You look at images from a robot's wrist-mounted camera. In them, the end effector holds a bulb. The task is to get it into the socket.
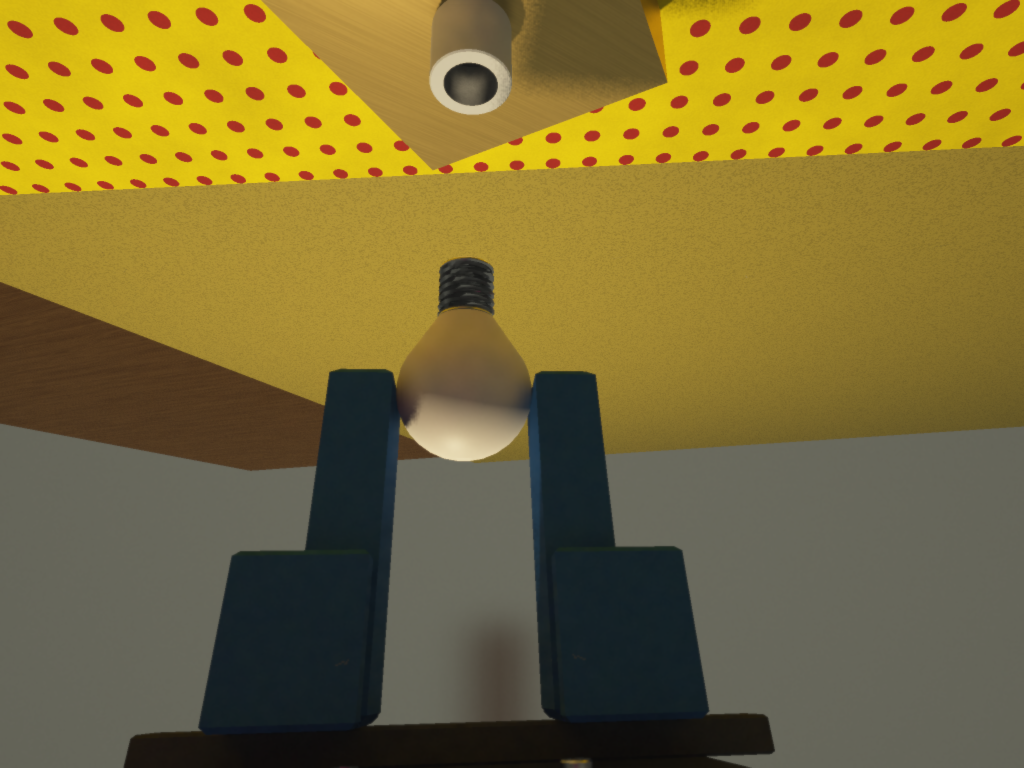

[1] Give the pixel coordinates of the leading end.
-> [466, 269]

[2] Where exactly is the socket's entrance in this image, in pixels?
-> [470, 85]

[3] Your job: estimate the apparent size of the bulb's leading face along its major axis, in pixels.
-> 54 px

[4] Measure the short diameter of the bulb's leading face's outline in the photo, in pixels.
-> 26 px

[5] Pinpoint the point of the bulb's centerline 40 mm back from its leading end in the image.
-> [463, 426]

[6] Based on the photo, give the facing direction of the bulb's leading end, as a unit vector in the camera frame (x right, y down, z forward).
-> [0.00, -0.96, 0.29]

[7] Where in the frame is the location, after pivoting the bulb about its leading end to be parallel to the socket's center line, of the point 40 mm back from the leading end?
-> [463, 426]

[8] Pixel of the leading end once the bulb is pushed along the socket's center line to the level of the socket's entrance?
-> [470, 90]

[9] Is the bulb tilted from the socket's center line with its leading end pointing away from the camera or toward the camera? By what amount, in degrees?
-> 0 degrees

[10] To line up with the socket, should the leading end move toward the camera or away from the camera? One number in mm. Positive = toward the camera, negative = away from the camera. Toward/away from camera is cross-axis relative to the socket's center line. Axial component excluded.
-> 1.7

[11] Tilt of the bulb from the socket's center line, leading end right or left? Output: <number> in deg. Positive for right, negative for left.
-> 0
